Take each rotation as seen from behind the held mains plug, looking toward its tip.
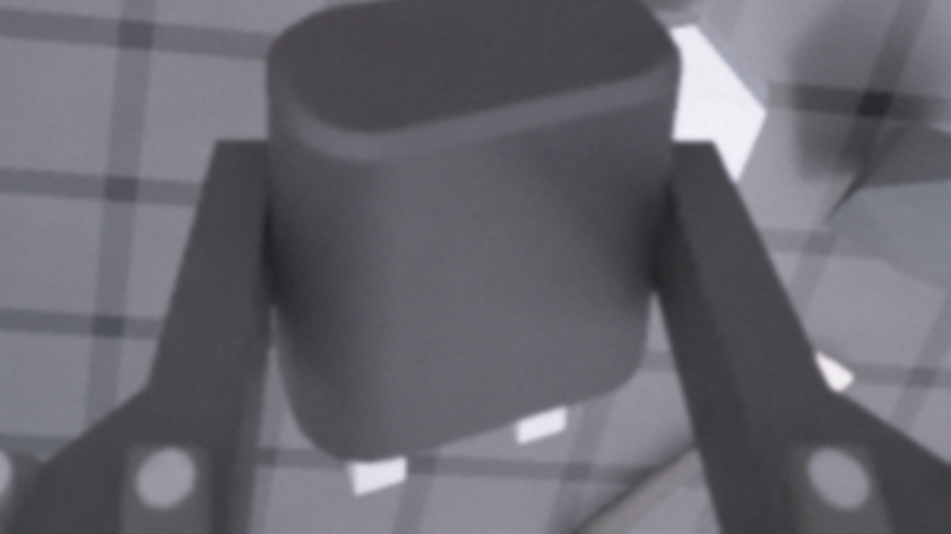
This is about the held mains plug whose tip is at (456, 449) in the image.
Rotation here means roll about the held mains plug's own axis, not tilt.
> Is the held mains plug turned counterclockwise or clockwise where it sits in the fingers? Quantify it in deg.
18.1° counterclockwise
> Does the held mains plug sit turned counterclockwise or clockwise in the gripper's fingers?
Counterclockwise
